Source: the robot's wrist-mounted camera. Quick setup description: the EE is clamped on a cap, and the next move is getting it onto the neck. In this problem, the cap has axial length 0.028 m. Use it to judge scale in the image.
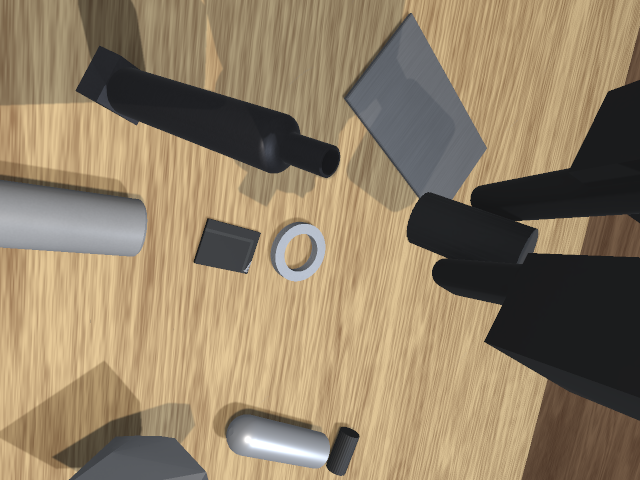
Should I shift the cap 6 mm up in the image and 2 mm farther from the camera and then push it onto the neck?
Yes. It's already straight, so go ahead.
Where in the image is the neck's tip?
(330, 162)
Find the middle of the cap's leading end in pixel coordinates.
(420, 217)
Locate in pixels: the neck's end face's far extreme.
(338, 165)
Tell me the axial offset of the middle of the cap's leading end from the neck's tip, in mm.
35 mm
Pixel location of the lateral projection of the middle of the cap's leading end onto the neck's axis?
(432, 197)
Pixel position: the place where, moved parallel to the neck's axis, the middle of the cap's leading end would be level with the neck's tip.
(319, 179)
